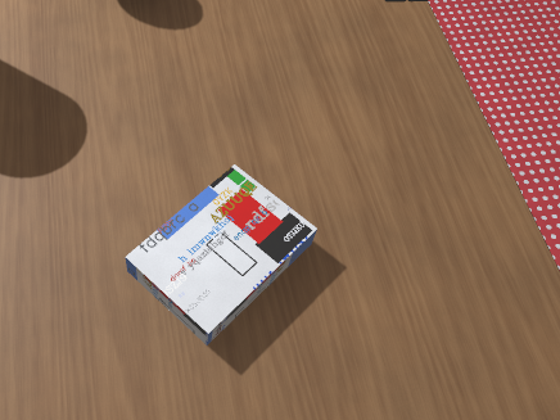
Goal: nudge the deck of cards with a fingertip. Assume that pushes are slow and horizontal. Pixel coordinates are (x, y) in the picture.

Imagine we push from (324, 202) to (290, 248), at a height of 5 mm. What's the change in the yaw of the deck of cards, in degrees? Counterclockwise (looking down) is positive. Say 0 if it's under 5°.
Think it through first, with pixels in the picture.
In the picture, it goes mostly down.
The center of mass is at (221, 250).
The push's line passes right of the center of mass.
Pushing down, right of the center of mass, turns it clockwise.
Answer: -16
